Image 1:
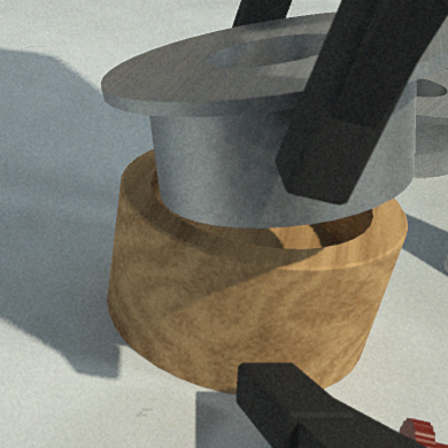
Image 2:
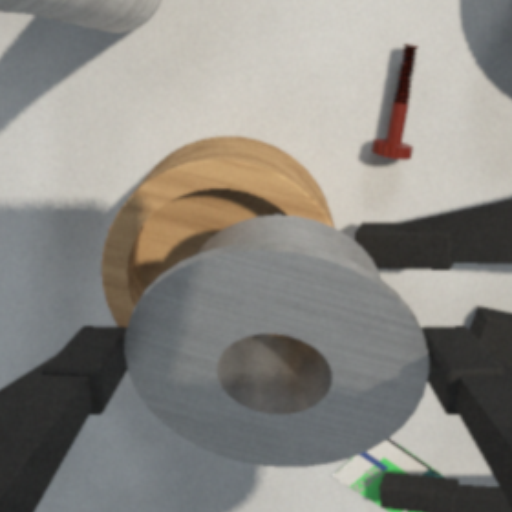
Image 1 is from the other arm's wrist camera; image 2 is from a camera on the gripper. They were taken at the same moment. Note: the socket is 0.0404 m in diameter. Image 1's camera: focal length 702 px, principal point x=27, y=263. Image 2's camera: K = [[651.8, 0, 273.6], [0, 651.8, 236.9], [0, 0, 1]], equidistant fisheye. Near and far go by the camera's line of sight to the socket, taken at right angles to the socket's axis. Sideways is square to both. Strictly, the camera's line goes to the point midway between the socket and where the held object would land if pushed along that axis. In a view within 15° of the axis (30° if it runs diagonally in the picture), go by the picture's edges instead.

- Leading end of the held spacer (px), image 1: x=279, y=177
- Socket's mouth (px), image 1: x=258, y=192
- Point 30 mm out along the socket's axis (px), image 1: x=296, y=30
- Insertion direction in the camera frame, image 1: [-0.03, 0.84, 0.55]
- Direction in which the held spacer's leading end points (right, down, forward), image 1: [0.21, 0.88, 0.42]
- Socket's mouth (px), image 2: x=221, y=281
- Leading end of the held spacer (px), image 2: x=284, y=300
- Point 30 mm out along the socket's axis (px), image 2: x=208, y=349
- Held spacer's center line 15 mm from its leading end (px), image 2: x=277, y=352
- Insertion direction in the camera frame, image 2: [0.00, -0.32, 0.95]
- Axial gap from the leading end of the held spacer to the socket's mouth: 9 mm
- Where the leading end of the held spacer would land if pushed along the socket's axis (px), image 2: x=283, y=281
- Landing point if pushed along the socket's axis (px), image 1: x=267, y=226

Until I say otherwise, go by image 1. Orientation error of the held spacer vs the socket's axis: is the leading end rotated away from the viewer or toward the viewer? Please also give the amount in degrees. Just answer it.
2.1° toward

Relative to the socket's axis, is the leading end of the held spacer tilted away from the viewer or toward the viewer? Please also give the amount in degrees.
2.1° toward

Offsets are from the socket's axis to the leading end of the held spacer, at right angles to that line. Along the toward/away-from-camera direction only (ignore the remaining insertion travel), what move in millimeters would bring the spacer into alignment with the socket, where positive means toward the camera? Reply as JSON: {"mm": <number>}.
{"mm": -13}

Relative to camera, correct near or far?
Far

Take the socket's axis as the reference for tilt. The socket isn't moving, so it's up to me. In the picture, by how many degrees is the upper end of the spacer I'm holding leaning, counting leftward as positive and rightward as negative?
15.7°

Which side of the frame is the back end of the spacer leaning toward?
Left

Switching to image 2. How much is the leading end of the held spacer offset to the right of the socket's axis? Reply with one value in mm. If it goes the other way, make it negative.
13

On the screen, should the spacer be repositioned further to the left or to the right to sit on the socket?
It should be repositioned further to the left.

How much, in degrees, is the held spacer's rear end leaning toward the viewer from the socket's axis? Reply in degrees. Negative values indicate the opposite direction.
-15.3

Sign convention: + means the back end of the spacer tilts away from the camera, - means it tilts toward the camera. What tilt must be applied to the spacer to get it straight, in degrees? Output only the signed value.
-15.3
